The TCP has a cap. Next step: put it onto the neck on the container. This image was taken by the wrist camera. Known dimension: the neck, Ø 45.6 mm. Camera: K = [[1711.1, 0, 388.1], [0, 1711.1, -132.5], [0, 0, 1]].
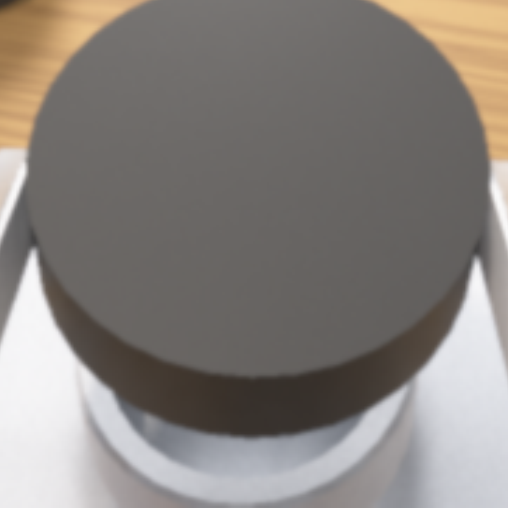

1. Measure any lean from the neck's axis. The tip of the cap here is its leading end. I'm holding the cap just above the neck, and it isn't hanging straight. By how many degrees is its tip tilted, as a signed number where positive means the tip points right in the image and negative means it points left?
-2°
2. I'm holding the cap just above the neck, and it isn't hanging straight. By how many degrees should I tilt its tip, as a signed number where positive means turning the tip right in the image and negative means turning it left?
2°
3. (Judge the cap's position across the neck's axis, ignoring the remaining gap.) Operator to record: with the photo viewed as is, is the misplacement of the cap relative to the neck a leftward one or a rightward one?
Rightward
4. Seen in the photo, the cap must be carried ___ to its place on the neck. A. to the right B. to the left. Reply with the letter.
B
